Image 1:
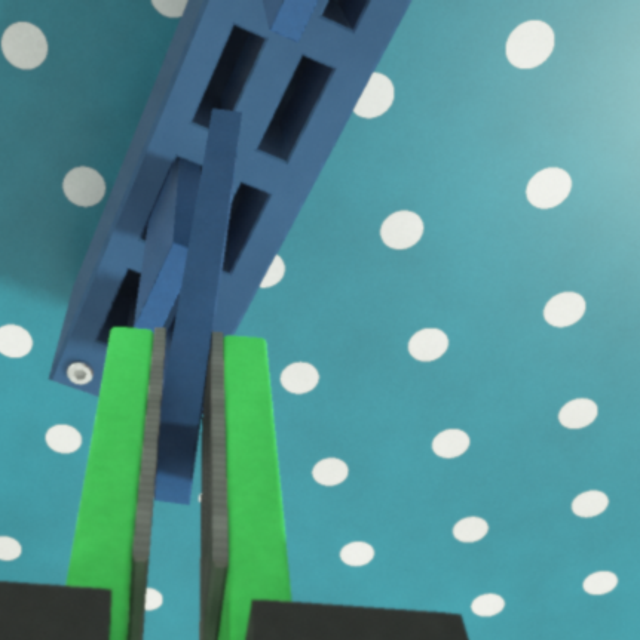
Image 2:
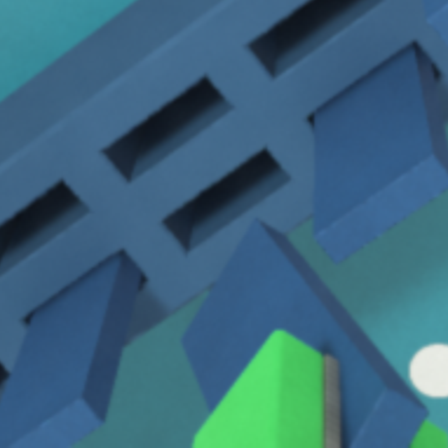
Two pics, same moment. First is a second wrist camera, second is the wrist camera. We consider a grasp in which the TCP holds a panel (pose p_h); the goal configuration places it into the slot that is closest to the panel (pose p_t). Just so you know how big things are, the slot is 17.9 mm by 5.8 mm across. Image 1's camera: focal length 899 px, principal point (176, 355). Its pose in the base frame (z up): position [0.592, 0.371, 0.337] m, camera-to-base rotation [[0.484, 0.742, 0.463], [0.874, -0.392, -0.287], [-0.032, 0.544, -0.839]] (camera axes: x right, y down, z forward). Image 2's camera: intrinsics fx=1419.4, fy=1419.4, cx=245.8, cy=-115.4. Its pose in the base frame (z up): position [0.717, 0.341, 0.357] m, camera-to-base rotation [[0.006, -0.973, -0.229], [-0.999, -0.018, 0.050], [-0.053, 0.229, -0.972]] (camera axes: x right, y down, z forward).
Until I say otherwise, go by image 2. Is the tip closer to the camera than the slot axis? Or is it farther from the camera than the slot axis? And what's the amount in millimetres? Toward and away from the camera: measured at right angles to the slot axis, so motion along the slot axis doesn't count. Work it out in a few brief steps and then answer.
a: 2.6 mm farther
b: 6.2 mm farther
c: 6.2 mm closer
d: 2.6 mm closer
Image 2: tip at (232, 286), slot at (226, 201)
Image 1: tip at (222, 155), slot at (227, 81)
Let g be the gap along the axis, d the offset away from image 2's camera, and s the offset to the right in image 2
s ≈ 2.2 mm
In image 2 it looks 9.3 mm out along the axis: 0.44 g + 0.9 d - 0.01 s = 9.3
In image 1 it looks 10.4 mm out along the axis: 0.28 g - 0.92 d + 0.28 s = 10.4
Solving: g = 26.5 mm, d = -2.6 mm
Answer: d
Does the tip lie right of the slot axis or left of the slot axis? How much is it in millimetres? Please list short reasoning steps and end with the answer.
Tip at (232, 286), slot at (226, 201)
Gap along the axis ≈ 26.7 mm
Pushed straight in, it lands at (245, 186)
Its miss has a component of 16.7 px right
Scale that way ≈ 7.47 px/mm
Offset = 16.7 / 7.47 = 2.2 mm
Answer: Right, 2.2 mm
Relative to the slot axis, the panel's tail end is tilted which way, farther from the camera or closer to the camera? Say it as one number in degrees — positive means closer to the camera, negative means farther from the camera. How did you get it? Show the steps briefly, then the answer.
Tip at (232, 286)
10 mm back along its center line: (248, 313)
If it were straight, that would be at (226, 333)
The difference has a component of 20.0 px closer to the camera
At about 8.3 px/mm, that's 20.0 / 8.3 = 2.4 mm
Its tail end leans asin(2.4 / 10) = 14° that way, so its tip points farther from the camera
Answer: 14
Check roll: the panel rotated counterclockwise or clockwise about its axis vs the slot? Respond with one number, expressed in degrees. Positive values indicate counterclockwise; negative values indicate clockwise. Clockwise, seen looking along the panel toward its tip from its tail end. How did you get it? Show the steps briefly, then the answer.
Across its tip, its midline runs from (195, 348) to (269, 225)
Matched to the slot, that would run from (178, 334) to (286, 239)
So it's rolled about 19° counterclockwise
Answer: 19
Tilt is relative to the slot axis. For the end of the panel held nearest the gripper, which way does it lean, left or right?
right
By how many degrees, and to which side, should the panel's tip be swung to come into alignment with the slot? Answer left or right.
12 degrees, right
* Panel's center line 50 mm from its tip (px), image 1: (180, 431)
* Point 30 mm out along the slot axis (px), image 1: (230, 142)
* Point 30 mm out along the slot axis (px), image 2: (208, 319)
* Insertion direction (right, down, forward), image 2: [0.05, -0.23, 0.97]
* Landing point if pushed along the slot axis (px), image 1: (220, 100)
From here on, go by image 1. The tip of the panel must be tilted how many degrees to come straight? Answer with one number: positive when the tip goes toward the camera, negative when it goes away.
-17°
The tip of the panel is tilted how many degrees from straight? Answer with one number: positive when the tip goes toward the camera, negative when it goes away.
+17°
